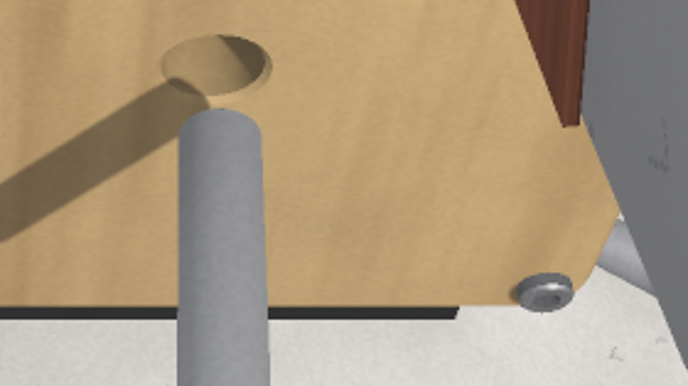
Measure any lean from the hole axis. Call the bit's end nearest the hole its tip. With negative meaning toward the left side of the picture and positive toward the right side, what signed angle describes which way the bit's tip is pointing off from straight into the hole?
+3.2°
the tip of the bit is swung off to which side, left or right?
right
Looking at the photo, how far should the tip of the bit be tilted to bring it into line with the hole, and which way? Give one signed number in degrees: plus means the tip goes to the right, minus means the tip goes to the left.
-3.2°
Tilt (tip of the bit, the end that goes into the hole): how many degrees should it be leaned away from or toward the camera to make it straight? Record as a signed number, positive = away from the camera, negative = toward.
-8.9°
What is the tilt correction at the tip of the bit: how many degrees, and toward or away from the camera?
8.9° toward the camera
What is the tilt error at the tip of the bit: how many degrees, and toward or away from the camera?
8.9° away from the camera
